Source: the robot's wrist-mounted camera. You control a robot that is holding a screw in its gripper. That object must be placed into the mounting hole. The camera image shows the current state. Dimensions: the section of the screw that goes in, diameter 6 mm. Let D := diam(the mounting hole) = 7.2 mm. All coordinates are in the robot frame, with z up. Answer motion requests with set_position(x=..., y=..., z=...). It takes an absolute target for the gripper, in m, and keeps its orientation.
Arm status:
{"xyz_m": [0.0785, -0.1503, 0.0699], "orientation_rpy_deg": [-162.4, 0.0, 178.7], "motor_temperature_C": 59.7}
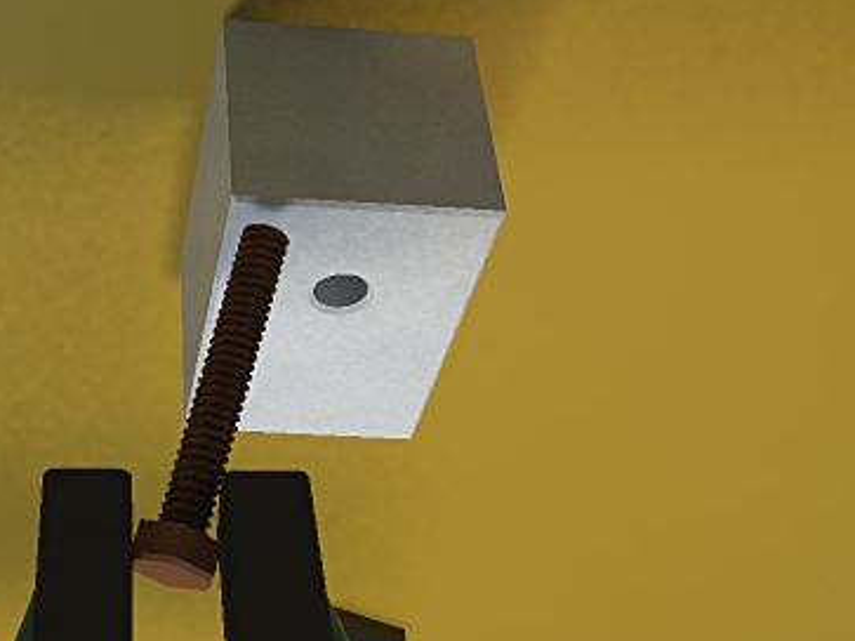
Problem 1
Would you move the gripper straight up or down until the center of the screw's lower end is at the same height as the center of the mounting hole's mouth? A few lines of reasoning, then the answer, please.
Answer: Now at [0.0785, -0.1503, 0.0699]
Move by [0.0000, 0.0000, -0.0046]
x: 0.0785 + 0.0000 = 0.0785
y: -0.1503 + 0.0000 = -0.1503
z: 0.0699 - 0.0046 = 0.0653
=> set_position(x=0.0785, y=-0.1503, z=0.0653)
